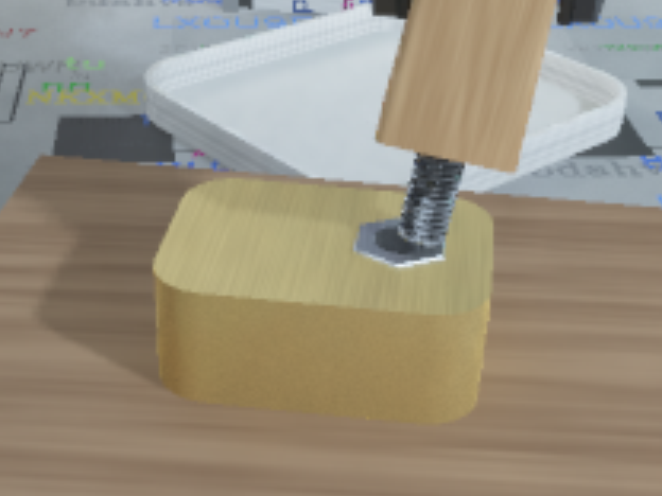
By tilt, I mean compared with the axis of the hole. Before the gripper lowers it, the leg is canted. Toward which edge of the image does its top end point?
Right
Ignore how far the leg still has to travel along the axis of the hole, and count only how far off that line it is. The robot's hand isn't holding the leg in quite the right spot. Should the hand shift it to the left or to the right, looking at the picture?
It should shift it to the left.
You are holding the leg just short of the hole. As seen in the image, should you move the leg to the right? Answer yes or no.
No
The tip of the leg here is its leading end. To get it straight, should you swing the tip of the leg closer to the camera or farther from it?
farther
